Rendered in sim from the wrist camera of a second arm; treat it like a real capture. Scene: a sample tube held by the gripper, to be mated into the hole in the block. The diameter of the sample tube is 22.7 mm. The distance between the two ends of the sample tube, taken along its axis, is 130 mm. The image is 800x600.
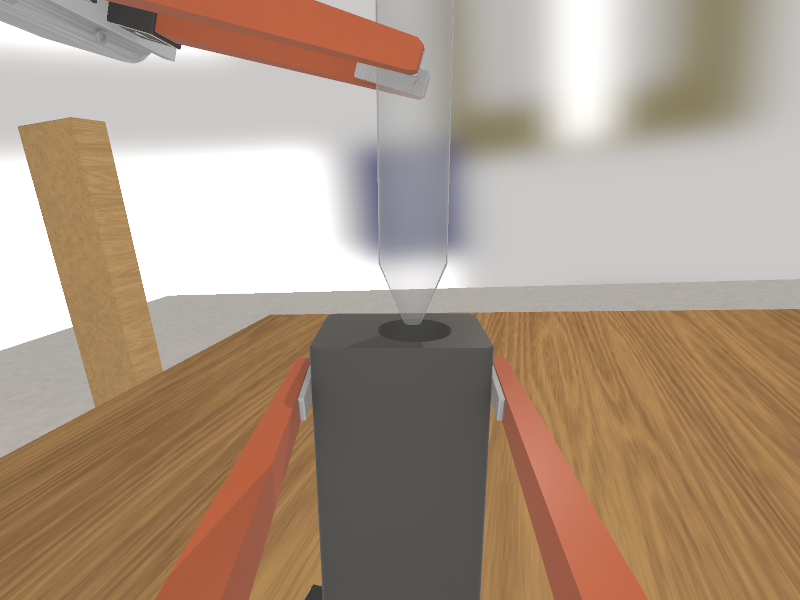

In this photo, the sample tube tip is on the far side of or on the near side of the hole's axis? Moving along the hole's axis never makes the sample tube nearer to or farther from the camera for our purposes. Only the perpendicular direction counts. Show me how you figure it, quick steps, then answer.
Leading end at [412, 322], hole at [414, 329]
Gap along the axis ≈ 1.5 mm
Pushed straight in, it lands at [412, 327]
Its miss has a component of 2.6 px to the far side
Scale that way ≈ 0.9 px/mm
Offset = 2.6 / 0.9 = 2.9 mm
=> Far side

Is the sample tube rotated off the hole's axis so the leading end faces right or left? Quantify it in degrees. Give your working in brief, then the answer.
Leading end at [412, 322]
50 mm back along its center line: [413, 170]
If it were straight, that would be at [413, 170]
The difference has a component of 0.0 px left
At about 3.17 px/mm, that's 0.0 / 3.17 = 0.0 mm
Its tail end leans asin(0.0 / 50) = 0° that way
=> 0°

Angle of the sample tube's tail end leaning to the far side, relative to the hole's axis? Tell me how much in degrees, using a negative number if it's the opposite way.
0
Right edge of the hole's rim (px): [451, 329]
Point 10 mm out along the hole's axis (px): [414, 300]
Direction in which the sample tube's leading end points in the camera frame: [0.00, 0.97, 0.24]
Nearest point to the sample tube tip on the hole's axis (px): [414, 325]
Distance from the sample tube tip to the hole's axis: 2.9 mm
